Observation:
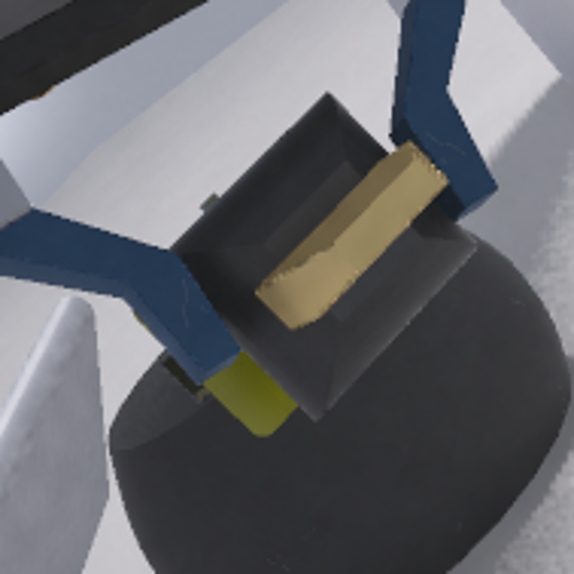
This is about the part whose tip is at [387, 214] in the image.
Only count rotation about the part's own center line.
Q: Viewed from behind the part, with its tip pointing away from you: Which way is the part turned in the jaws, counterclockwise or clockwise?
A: clockwise
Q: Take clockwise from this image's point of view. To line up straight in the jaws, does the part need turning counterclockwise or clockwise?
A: clockwise
